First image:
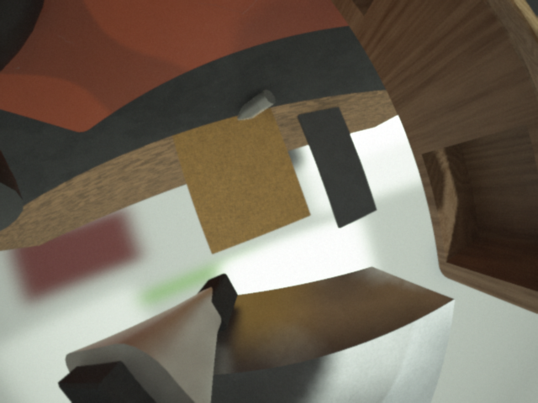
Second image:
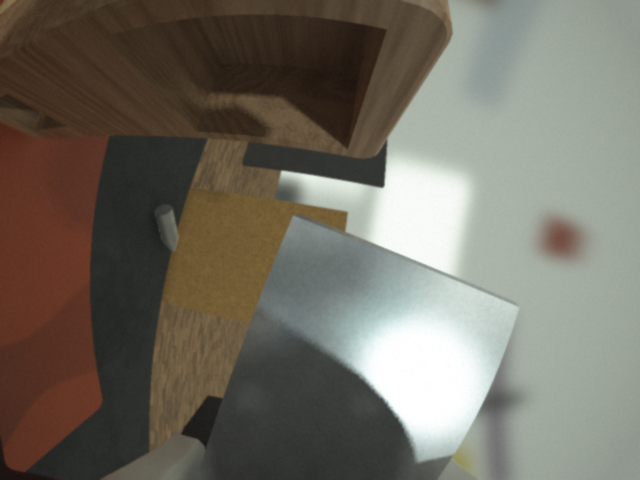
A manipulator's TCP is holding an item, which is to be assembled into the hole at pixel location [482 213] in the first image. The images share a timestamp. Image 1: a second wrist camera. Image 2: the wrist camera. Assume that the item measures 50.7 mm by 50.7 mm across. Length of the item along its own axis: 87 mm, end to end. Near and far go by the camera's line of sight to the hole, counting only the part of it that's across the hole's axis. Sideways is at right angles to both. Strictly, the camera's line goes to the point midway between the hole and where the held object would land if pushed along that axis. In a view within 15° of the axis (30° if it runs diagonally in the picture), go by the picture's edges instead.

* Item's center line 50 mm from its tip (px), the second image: (321, 426)
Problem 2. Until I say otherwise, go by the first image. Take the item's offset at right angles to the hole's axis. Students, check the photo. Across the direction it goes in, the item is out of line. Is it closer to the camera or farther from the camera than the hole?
Farther
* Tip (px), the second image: (388, 267)
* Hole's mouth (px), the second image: (250, 95)
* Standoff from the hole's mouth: 34.0 mm
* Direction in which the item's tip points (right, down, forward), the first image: [0.98, -0.14, 0.12]
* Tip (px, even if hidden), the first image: (404, 333)
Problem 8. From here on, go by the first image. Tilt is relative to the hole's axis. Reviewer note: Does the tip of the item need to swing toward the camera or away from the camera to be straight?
The tip needs to swing 11° toward the camera.
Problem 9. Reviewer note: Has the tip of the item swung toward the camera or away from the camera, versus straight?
The tip has swung 11° away from the camera.
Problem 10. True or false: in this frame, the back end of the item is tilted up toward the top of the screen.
True
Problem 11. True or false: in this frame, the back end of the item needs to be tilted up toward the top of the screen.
False
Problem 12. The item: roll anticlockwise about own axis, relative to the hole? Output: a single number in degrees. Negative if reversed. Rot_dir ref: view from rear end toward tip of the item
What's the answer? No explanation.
+1
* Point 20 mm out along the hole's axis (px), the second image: (228, 174)
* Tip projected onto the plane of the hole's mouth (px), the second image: (403, 150)
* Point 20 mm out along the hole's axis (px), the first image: (449, 237)
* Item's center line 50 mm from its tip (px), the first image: (287, 372)
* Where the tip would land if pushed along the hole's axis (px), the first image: (459, 294)
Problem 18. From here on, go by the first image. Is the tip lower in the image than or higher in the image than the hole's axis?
Lower
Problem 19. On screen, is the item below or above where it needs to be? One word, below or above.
below
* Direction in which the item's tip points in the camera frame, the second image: [0.37, -0.92, 0.13]
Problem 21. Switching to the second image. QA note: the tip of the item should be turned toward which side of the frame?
Left
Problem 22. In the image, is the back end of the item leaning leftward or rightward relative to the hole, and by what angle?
Leftward, 12°
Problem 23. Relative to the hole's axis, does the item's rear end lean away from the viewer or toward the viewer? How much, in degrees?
Toward, 5°
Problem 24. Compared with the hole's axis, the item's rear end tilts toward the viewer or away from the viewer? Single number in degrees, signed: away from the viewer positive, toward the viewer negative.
-5
